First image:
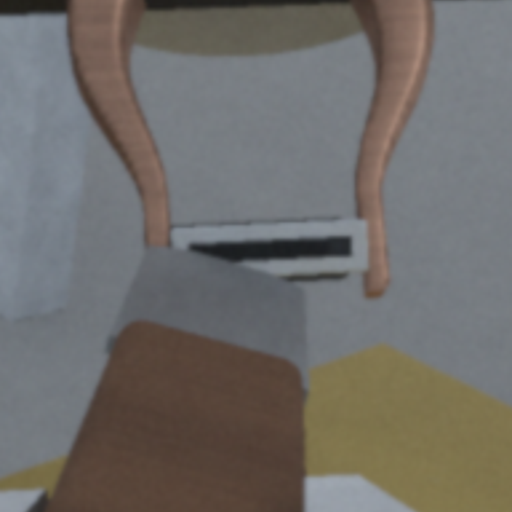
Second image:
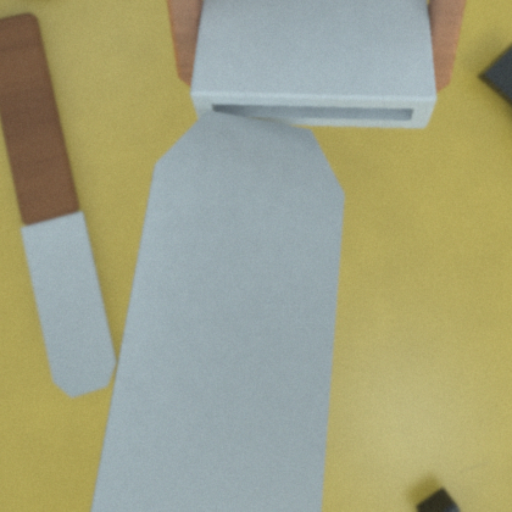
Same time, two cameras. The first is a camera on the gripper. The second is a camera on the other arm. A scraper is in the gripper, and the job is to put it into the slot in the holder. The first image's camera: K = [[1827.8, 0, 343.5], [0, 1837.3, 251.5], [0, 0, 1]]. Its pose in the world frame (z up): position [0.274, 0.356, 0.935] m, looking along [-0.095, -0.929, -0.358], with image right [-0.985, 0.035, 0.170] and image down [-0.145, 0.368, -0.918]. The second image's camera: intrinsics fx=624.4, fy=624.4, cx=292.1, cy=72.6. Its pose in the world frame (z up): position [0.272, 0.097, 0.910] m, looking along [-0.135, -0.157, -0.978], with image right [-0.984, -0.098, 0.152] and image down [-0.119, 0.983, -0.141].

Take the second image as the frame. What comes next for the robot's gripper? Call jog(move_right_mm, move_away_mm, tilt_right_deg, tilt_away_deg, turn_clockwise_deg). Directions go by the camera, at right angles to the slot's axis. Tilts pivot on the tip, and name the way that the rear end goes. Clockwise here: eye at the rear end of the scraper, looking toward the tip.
jog(6.9, -2.2, 4, -11, -18)
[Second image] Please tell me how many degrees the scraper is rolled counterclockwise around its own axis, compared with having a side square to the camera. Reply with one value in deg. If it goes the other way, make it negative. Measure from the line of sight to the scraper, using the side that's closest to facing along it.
-12
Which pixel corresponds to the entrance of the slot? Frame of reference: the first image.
x=270, y=249
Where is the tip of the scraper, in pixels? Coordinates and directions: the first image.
x=226, y=264
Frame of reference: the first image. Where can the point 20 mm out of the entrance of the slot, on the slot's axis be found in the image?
x=277, y=248
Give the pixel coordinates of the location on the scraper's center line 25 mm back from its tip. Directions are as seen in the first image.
x=220, y=296
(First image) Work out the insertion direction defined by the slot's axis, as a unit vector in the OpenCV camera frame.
[-0.09, 0.01, 1.00]
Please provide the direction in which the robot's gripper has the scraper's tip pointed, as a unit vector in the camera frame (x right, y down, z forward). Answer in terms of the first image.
[-0.03, -0.17, 0.98]
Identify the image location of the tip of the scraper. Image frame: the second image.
x=259, y=121
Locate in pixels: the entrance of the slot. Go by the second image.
x=312, y=112
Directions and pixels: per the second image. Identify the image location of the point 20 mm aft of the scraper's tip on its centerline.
x=238, y=279
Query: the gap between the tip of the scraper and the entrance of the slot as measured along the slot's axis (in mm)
0.5 mm
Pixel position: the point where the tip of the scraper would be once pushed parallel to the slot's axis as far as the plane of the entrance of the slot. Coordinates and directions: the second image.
x=259, y=117
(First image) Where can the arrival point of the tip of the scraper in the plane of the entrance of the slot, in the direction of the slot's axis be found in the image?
x=226, y=264
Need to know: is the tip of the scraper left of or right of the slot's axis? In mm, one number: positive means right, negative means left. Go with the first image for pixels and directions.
-6.9
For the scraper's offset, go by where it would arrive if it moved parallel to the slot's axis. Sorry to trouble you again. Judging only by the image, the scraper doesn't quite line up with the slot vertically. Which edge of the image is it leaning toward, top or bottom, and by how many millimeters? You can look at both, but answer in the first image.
Bottom, 2.2 mm
